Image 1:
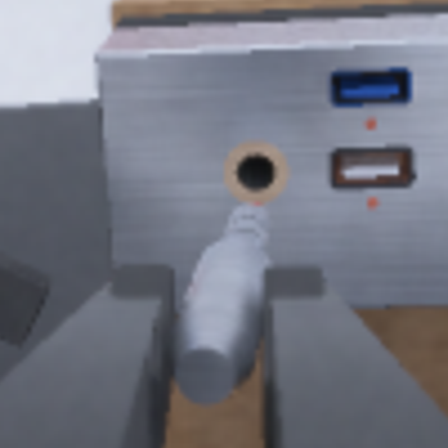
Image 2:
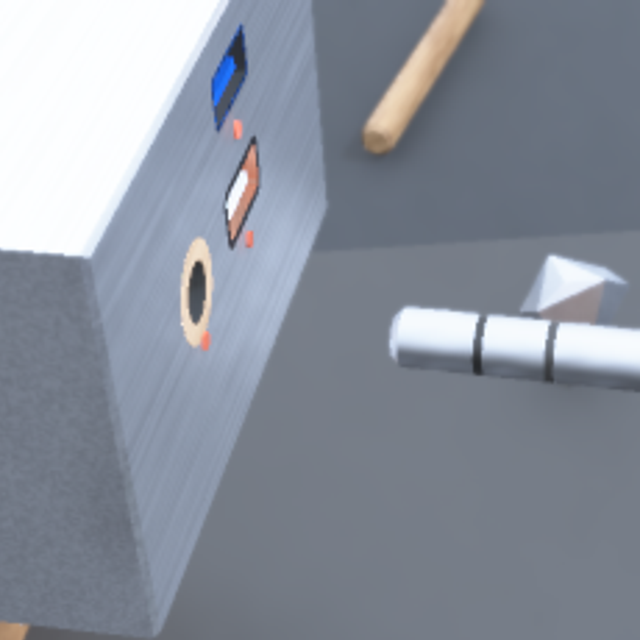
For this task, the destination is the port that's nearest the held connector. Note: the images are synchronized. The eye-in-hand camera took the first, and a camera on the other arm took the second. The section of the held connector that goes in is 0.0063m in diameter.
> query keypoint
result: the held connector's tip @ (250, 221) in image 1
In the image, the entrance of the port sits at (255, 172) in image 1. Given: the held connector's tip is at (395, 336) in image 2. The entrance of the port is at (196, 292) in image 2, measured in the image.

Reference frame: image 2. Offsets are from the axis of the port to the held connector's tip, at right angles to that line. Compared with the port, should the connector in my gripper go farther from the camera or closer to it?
It should go closer to the camera.

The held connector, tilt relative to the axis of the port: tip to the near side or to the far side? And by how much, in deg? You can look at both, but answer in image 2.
Far side, 3 degrees

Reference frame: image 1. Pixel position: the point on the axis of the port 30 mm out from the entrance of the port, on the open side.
(251, 217)

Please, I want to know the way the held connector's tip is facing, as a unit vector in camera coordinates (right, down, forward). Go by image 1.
[0.10, -0.26, 0.96]

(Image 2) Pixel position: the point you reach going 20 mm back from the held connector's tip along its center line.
(581, 355)

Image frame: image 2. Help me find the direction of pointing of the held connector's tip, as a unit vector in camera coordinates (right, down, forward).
[-0.98, -0.13, 0.14]

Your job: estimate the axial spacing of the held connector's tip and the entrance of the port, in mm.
21 mm

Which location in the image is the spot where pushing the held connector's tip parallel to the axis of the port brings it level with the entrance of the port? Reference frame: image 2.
(198, 318)

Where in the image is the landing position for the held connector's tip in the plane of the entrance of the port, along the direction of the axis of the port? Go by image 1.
(253, 189)

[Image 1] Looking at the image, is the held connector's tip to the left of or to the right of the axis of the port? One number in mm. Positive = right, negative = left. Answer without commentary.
0

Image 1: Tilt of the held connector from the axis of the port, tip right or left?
Right

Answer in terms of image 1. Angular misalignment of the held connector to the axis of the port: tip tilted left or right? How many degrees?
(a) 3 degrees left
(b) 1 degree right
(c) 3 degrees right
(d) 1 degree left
c
